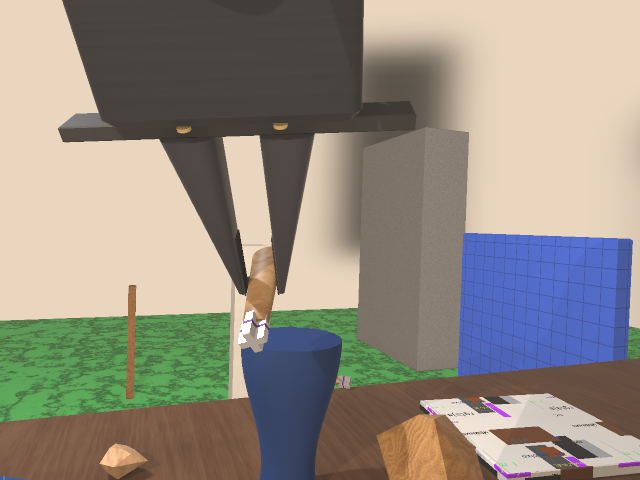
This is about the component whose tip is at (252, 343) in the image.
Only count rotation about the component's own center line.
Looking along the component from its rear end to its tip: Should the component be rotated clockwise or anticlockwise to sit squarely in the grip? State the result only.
Anticlockwise
